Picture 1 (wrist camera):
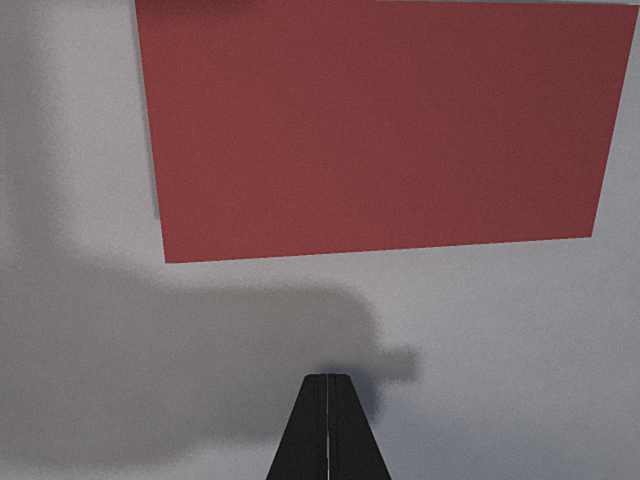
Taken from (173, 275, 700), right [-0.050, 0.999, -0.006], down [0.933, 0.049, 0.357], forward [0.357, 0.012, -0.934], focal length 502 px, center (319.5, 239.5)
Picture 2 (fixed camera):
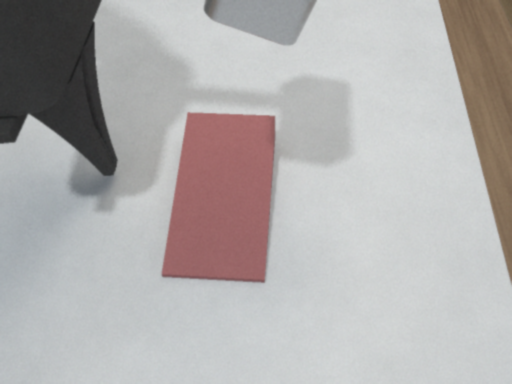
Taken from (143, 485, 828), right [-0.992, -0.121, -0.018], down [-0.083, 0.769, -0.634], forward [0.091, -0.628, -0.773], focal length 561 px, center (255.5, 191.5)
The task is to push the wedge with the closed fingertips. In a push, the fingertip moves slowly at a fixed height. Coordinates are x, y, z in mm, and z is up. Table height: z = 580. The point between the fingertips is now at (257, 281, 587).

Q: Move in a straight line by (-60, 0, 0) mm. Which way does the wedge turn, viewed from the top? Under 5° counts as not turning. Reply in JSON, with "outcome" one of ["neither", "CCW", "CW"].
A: {"outcome": "neither"}
